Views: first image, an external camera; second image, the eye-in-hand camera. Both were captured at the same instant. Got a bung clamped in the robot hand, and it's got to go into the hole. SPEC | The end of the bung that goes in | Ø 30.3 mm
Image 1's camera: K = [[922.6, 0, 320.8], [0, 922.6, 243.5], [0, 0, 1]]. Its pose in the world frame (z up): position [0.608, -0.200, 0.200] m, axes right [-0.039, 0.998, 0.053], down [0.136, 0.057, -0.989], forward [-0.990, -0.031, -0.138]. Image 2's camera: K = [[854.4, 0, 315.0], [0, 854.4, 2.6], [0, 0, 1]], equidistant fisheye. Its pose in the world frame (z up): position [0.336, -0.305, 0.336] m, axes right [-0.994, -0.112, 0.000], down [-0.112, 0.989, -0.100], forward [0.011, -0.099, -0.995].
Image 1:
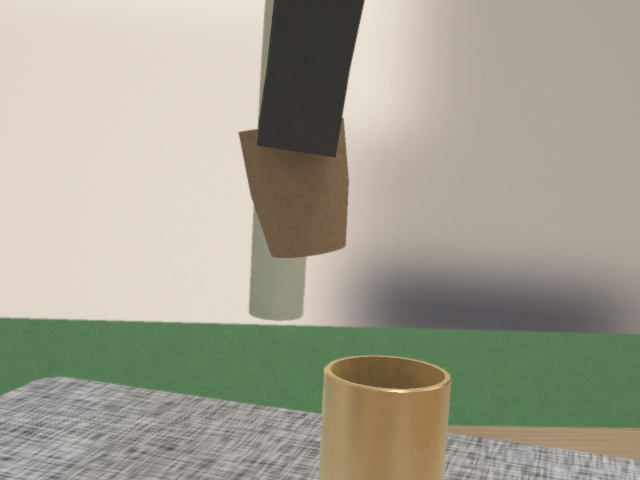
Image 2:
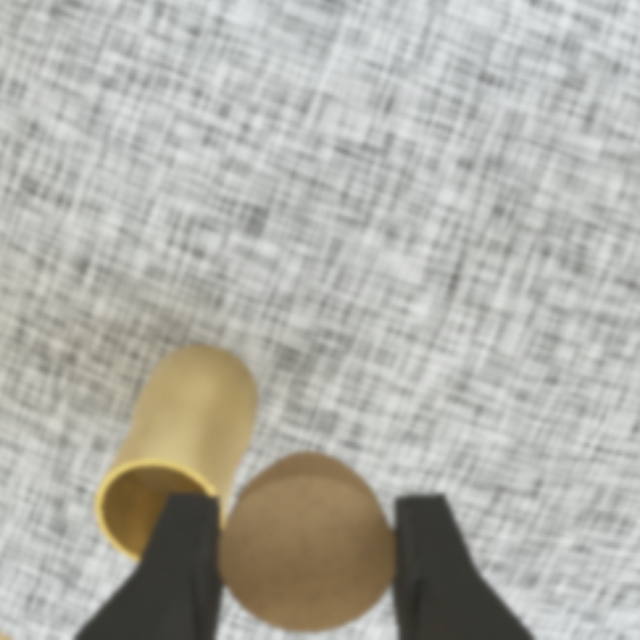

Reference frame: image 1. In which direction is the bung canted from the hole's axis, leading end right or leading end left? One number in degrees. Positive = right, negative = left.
11

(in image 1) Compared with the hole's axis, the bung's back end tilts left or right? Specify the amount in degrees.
11° left

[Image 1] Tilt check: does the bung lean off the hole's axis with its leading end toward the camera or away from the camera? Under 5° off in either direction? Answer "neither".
neither

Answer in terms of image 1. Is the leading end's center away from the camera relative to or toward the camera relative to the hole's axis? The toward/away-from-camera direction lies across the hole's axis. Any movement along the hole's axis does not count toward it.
Away
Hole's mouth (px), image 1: [387, 371]
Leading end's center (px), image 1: [308, 250]
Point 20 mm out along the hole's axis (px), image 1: [392, 299]
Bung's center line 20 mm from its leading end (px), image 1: [299, 186]
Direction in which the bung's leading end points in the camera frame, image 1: [0.13, 0.98, 0.15]
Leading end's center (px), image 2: [308, 498]
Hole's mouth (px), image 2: [158, 515]
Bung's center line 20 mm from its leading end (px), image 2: [307, 526]
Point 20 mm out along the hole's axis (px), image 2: [144, 552]
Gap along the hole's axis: 0.0268 m
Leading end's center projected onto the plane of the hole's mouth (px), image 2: [309, 451]
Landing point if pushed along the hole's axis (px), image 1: [304, 334]

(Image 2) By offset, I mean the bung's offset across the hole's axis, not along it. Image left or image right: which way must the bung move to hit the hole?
Image left

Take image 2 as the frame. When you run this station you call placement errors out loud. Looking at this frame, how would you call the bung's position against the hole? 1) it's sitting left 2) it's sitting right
2
